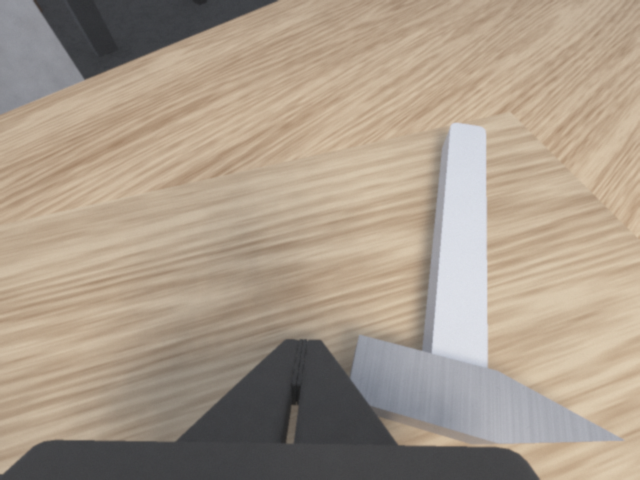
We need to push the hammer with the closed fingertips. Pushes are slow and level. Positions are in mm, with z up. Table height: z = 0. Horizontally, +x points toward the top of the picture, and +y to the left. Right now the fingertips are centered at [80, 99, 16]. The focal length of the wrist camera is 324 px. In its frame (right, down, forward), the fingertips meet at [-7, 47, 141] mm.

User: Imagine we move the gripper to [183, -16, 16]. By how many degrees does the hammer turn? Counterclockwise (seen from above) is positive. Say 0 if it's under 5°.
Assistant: -25

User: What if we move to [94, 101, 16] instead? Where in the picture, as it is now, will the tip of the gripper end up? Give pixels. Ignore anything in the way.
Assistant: [300, 314]

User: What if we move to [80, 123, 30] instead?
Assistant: [242, 338]

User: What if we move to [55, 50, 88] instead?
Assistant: [515, 374]

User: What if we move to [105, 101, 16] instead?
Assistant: [300, 293]
